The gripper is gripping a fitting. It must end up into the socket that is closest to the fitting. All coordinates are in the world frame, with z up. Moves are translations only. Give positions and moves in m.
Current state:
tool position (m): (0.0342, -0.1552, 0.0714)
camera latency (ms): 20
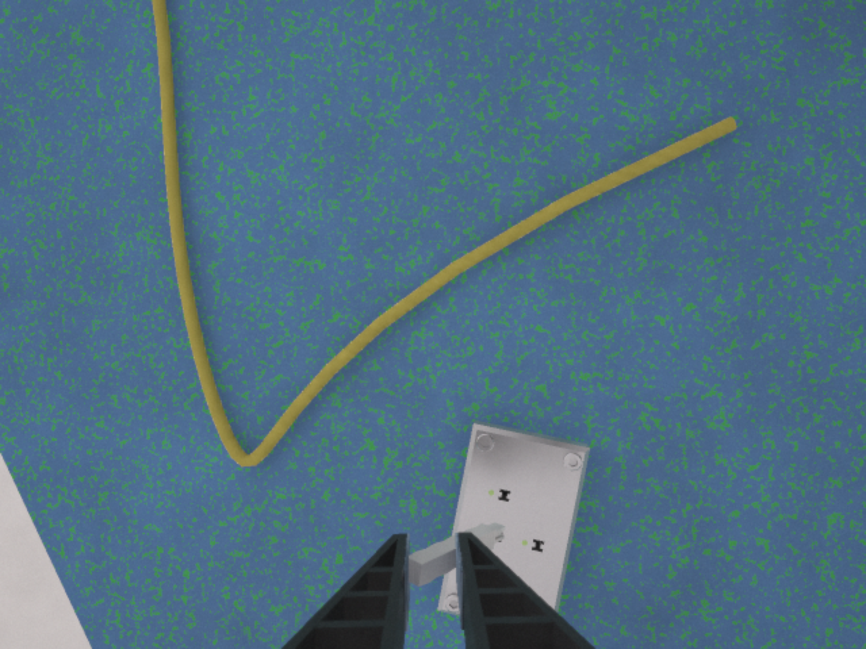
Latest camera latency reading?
20 ms

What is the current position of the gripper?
(0.0342, -0.1552, 0.0714)

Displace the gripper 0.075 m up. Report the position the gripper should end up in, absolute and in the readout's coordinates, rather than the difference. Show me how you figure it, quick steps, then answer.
Now at (0.0342, -0.1552, 0.0714)
Move by (0.0000, 0.0000, 0.0750)
x: 0.0342 + 0.0000 = 0.0342
y: -0.1552 + 0.0000 = -0.1552
z: 0.0714 + 0.0750 = 0.1464
=> (0.0342, -0.1552, 0.1464)
